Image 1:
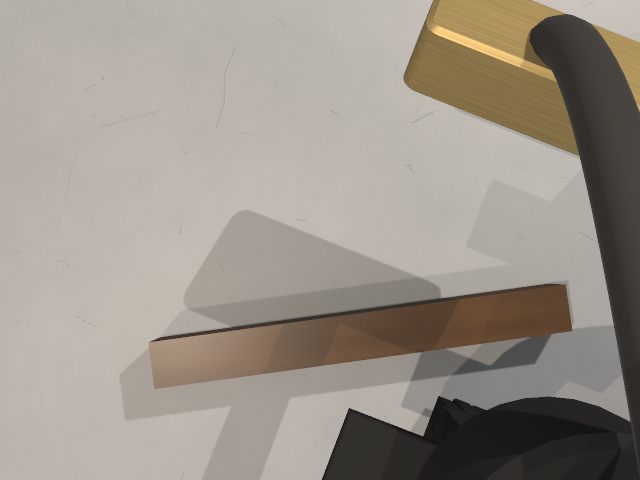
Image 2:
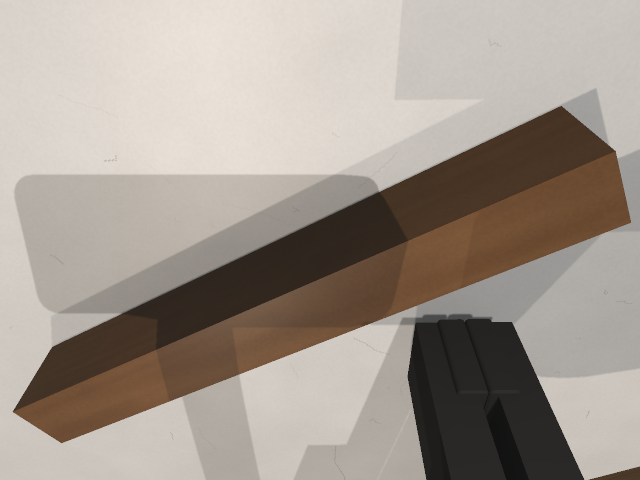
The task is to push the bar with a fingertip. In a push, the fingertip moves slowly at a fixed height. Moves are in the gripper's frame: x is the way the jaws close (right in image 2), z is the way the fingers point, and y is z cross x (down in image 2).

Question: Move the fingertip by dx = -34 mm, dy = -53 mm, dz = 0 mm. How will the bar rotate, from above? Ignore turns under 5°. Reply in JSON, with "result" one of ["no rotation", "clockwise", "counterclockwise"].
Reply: {"result": "counterclockwise"}

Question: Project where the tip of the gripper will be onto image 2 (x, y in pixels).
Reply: (341, 185)

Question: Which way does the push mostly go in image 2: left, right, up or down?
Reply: up

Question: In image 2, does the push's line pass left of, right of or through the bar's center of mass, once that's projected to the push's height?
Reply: Right of it

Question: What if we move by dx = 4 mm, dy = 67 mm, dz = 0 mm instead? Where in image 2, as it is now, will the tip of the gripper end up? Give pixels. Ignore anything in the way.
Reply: (437, 474)

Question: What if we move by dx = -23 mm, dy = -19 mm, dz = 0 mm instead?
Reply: (378, 301)
